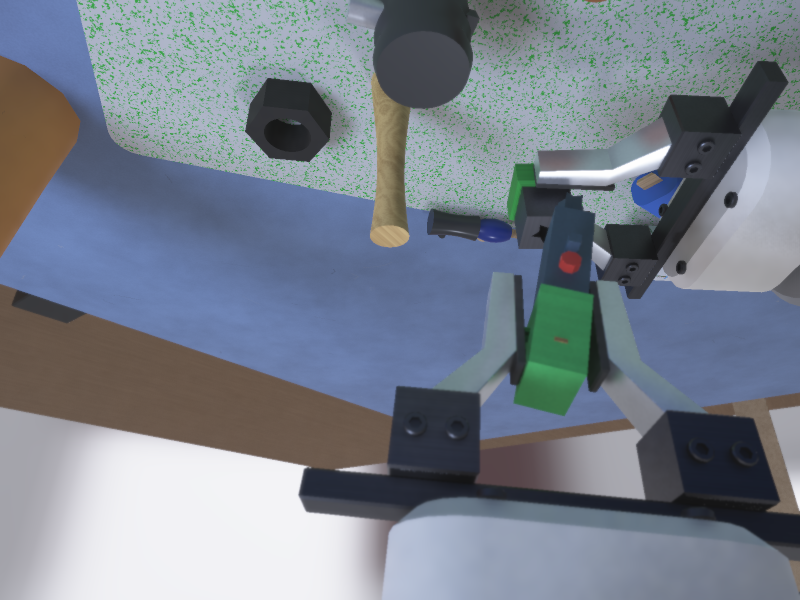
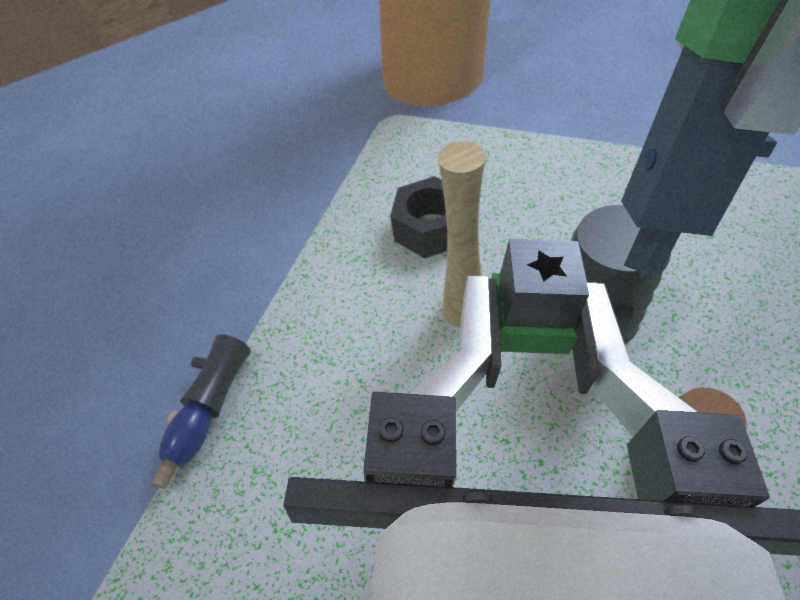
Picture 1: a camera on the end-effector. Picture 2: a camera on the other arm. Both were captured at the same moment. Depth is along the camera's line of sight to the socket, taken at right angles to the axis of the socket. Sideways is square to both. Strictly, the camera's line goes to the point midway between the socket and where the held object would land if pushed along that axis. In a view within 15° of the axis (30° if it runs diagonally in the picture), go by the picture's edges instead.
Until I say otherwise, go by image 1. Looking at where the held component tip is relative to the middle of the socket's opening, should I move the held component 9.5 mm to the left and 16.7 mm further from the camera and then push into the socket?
No. Swing the held component's tail end 12.9° to the right and 10.2° further from the camera, pivoting on its tip. Then make that move, and push it straight in.
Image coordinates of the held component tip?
[572, 201]
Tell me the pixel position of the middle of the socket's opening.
[546, 233]
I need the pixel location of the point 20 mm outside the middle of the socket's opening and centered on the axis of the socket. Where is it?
[555, 282]
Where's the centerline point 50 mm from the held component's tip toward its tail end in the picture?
[554, 334]
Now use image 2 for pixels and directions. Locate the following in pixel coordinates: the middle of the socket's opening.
[547, 265]
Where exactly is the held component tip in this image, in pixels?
[641, 267]
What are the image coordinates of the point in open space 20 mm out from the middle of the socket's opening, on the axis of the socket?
[572, 200]
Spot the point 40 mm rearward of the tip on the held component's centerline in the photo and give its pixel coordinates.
[731, 77]
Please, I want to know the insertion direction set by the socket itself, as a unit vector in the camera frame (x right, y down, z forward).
[-0.03, 0.59, 0.81]
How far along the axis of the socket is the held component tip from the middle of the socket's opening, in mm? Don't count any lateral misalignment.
4.1 mm
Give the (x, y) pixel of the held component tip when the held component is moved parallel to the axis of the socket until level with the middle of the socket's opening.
[634, 279]
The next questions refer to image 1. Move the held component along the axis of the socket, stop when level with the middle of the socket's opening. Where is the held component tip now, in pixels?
[569, 191]
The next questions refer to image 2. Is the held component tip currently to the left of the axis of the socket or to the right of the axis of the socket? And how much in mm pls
Right, 18.1 mm
